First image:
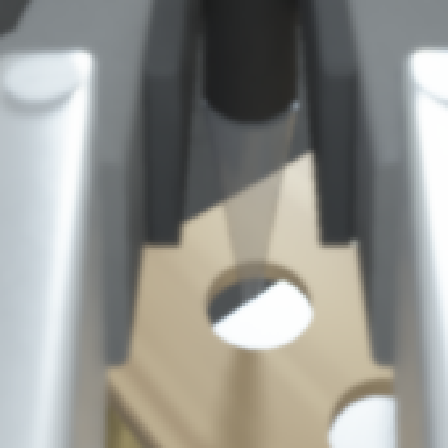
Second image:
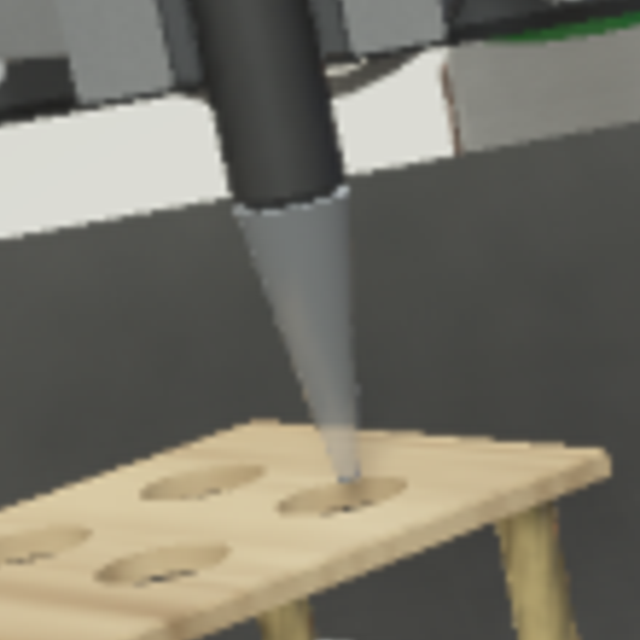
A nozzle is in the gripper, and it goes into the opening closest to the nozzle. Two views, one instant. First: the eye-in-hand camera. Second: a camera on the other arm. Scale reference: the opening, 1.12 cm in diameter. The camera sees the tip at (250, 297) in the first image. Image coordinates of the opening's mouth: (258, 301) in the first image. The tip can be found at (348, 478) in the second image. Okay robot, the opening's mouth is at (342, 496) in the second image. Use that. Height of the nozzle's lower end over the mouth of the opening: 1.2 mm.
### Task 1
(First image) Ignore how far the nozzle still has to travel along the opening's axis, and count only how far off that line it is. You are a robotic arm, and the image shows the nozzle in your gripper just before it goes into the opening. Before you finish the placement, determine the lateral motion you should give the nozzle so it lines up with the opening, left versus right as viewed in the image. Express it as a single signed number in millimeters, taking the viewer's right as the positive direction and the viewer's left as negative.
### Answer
+0.8 mm

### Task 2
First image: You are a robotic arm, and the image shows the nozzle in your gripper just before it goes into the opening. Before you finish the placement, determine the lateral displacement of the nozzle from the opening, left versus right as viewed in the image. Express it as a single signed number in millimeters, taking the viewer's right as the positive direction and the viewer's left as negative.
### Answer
-0.8 mm

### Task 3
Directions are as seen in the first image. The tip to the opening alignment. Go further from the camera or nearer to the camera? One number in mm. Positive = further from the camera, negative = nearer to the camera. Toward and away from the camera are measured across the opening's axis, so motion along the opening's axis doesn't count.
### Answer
0.6

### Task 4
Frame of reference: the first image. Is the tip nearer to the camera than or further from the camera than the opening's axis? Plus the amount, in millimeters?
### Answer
nearer, 0.6 mm

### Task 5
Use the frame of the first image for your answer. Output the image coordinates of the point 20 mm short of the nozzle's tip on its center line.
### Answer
(250, 125)

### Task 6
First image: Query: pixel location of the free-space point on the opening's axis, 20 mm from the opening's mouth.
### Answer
(258, 132)

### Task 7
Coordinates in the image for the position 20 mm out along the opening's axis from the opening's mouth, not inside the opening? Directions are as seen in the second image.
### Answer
(291, 252)

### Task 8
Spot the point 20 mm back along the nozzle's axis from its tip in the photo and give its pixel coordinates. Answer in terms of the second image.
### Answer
(298, 235)

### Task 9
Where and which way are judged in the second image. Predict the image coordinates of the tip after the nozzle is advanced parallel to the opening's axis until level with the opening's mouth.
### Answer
(351, 492)

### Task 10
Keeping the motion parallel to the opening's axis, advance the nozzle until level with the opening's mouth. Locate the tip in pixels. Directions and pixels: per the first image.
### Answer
(250, 306)
